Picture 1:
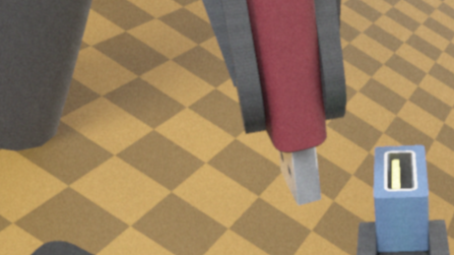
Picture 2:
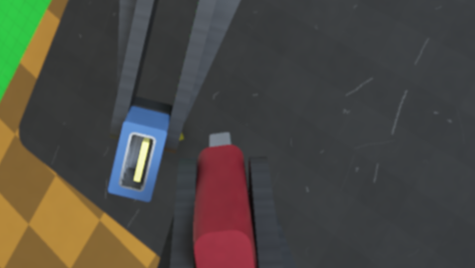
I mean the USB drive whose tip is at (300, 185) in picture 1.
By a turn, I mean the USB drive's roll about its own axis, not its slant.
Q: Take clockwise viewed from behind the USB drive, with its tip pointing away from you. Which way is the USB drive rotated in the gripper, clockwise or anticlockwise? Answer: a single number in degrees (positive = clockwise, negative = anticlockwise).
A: -6

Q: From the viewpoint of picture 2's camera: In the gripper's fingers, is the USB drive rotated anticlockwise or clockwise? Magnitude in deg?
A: anticlockwise, 6°

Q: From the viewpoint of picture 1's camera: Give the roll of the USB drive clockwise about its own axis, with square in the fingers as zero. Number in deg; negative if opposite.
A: -6
